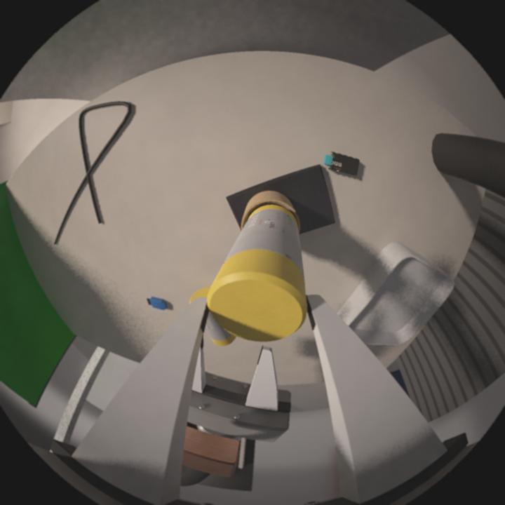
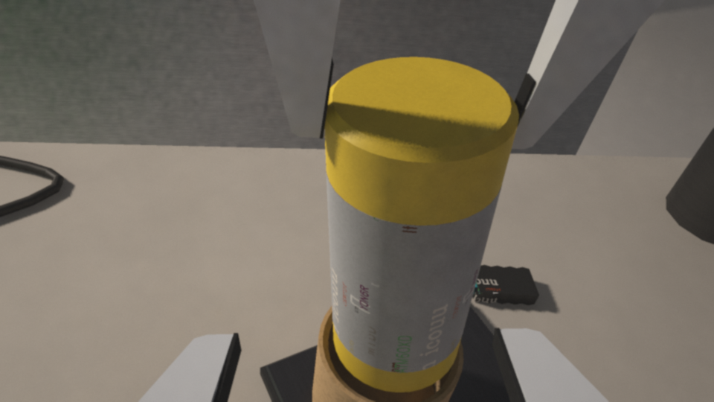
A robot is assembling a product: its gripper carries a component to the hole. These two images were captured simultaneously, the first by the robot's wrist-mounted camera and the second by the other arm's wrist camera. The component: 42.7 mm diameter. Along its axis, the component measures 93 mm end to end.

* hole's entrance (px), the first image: (270, 228)
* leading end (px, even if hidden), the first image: (272, 229)
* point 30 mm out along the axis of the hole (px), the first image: (272, 245)
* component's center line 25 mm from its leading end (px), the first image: (269, 242)
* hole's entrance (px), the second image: (391, 342)
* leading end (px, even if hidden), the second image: (395, 336)
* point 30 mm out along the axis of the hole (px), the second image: (406, 286)
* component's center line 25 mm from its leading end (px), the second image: (400, 291)
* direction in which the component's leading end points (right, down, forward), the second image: [0.00, 0.74, 0.67]
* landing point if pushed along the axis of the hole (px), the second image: (394, 340)
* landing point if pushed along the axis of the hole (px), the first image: (272, 228)
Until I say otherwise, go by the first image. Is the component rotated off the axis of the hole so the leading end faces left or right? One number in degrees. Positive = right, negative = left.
6
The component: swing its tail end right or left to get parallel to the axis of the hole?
right
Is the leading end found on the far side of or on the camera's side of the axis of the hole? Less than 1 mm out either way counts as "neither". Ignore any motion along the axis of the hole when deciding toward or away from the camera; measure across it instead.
neither
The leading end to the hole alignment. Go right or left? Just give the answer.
left
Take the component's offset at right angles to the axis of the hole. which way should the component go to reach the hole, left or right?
left
